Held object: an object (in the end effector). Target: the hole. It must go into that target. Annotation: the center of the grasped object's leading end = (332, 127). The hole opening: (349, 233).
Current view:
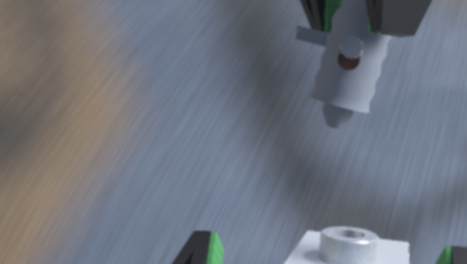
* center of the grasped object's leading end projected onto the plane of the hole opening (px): (323, 237)
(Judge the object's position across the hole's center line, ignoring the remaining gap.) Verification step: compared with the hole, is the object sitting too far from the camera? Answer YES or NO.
NO
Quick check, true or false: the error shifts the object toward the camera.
True
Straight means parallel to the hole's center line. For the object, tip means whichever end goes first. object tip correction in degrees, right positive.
10.4
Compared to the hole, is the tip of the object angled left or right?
Left.
